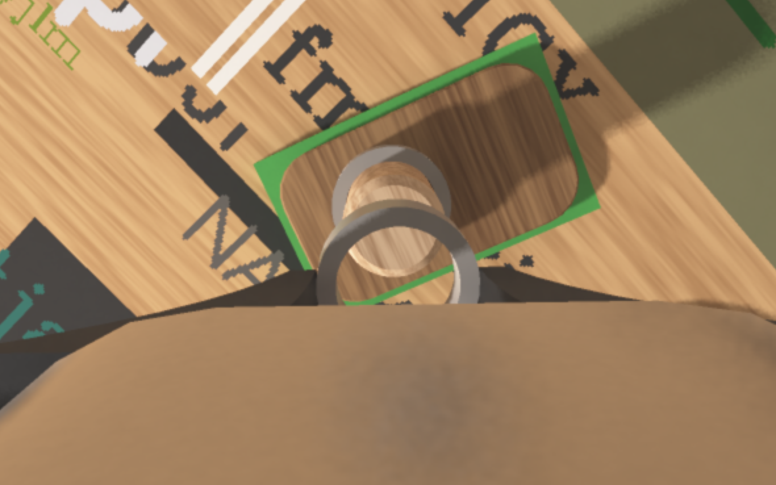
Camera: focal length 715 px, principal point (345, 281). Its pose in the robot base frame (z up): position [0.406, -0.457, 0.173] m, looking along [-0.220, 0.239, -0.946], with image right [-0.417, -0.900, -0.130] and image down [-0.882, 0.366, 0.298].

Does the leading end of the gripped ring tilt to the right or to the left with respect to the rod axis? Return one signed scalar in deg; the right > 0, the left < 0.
-2.1
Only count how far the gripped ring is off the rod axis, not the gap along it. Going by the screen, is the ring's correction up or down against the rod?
The correction is up on the screen.
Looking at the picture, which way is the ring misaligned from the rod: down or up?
Down
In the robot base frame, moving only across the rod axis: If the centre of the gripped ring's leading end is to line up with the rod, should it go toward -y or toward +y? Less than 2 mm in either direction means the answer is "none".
-y
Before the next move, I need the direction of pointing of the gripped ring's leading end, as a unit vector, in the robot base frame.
[0.05, 0.12, -0.99]
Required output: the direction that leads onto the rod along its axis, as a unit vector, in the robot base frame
[0.00, 0.10, -1.00]
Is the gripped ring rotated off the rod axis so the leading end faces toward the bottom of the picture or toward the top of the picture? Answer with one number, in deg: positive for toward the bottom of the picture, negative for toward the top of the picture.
-2.1
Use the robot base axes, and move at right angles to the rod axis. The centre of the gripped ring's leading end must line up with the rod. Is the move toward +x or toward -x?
+x
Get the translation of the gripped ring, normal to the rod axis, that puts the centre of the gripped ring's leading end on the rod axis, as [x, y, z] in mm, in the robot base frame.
[5.5, -2.6, -0.3]
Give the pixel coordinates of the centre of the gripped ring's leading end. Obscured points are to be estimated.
(395, 274)
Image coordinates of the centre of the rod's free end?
(394, 228)
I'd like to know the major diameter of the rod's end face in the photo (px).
86 px
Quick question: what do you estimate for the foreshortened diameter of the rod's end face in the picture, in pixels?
84 px
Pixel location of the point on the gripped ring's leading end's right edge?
(472, 274)
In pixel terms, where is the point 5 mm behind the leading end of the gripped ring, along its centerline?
(396, 282)
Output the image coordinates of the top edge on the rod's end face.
(394, 185)
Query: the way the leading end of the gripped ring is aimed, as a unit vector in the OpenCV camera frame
[0.00, -0.30, 0.96]
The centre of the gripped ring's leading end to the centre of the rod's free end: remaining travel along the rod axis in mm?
Hard to tell from nearly end-on: about 4 to 20 mm. A side view would help.
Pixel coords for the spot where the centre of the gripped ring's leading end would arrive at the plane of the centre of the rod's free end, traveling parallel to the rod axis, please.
(393, 256)
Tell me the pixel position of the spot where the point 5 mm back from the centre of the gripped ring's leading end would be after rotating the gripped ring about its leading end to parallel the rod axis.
(395, 281)
